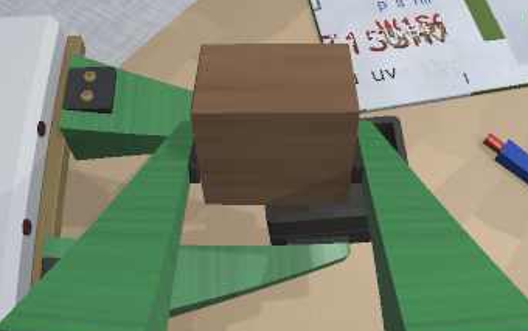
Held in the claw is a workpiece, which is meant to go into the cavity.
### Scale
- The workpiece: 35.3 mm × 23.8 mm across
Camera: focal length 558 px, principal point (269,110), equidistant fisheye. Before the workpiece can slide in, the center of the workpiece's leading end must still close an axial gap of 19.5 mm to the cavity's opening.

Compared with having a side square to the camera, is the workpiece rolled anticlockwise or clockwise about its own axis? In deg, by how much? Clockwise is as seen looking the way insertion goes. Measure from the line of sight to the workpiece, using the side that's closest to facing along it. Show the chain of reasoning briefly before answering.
Across its leading end, its midline runs from (210,169) to (342,168)
Square to the camera, that would run from (210,170) to (342,168)
So it's rolled about 1° clockwise
Answer: Clockwise, 1°
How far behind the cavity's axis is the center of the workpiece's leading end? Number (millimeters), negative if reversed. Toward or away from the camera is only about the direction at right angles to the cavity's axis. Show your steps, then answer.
Leading end at (276,169), cavity at (336,166)
Gap along the axis ≈ 19.5 mm
Pushed straight in, it lands at (279,197)
Its miss has a component of 31.3 px toward the viewer
Scale that way ≈ 3.08 px/mm
Offset = 31.3 / 3.08 = 10.2 mm
Answer: -10.2
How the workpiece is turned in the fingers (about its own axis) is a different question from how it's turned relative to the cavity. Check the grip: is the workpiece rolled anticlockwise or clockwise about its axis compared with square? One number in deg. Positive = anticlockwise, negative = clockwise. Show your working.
Across its leading end, its midline runs from (210,169) to (342,168)
Square in the fingers, that would run from (210,169) to (342,168)
So it's rolled about 0°
Answer: 0
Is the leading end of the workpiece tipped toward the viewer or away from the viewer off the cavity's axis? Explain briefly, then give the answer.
If it were straight, the workpiece would be seen about 26° from end-on
It's seen about 41° from end-on
Its tail end leans 41 - 26 = 15° away from the viewer, so its leading end points toward the viewer
Answer: Toward
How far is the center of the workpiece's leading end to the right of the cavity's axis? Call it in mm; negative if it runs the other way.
-16.8
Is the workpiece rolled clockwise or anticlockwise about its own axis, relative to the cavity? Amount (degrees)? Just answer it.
Clockwise, 3°
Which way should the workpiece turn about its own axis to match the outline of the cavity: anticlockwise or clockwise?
Anticlockwise
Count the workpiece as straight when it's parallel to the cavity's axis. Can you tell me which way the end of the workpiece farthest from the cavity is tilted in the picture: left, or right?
Right
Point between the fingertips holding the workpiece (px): (275,127)
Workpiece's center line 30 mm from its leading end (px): (275,81)
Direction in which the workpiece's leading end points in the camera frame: [0.02, 0.73, 0.68]
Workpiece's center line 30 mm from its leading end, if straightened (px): (269,109)
